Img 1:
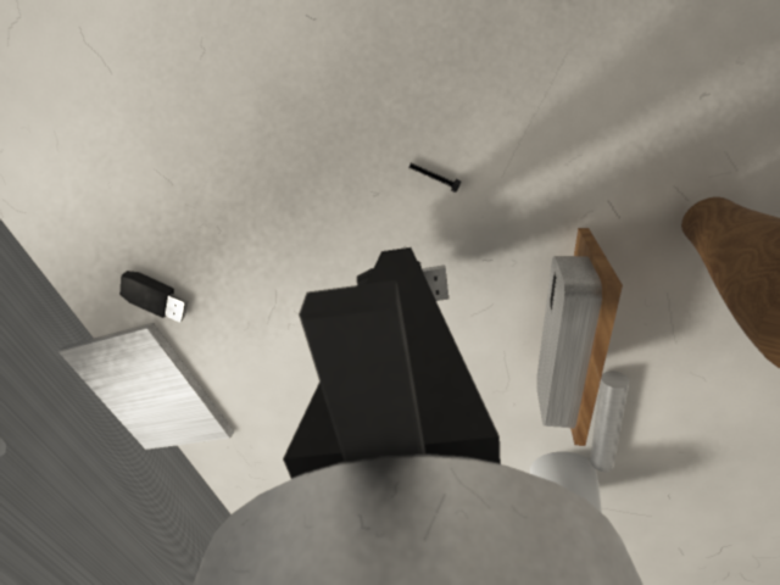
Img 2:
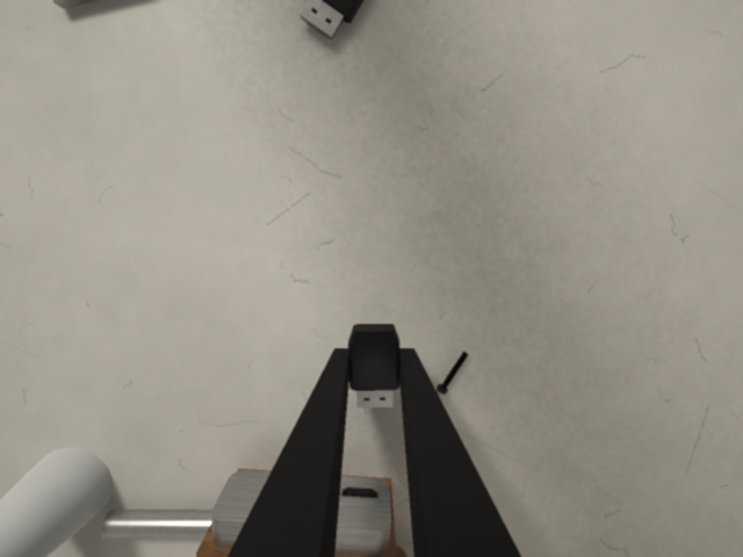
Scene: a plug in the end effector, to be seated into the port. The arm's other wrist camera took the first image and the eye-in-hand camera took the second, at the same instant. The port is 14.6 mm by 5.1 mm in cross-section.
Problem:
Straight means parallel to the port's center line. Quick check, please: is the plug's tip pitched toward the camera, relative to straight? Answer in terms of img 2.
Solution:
No

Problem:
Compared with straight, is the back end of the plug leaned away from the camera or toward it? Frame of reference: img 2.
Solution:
Toward the camera

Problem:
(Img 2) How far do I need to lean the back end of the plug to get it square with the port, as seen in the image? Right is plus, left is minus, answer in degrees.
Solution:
4.7°

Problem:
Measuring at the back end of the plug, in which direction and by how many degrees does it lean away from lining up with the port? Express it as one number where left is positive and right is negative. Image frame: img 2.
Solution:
+4.7°

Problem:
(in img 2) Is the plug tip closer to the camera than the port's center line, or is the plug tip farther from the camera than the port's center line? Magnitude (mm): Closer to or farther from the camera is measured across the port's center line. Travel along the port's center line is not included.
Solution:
1 mm farther
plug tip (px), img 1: [446, 281]
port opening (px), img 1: [552, 291]
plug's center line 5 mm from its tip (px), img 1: [434, 283]
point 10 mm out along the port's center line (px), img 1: [525, 290]
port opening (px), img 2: [359, 492]
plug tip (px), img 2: [374, 404]
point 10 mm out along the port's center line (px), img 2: [361, 471]
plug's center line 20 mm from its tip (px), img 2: [374, 361]
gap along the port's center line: 40 mm
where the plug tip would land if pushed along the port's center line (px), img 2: [367, 492]
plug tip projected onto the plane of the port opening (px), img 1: [553, 283]
